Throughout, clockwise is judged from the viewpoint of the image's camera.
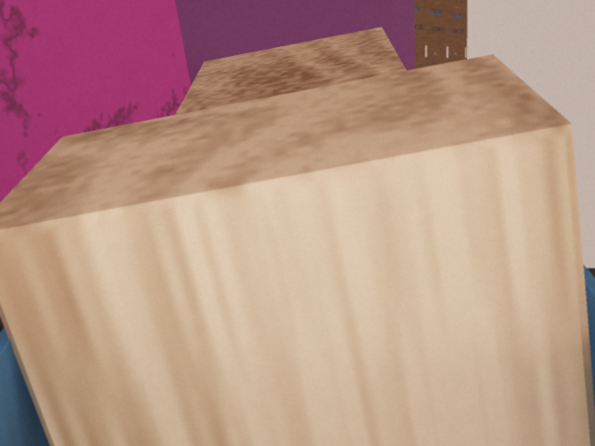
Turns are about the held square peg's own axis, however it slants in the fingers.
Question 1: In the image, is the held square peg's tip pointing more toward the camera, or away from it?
away
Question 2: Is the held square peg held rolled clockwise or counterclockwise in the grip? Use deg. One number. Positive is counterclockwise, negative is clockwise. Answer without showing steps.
11
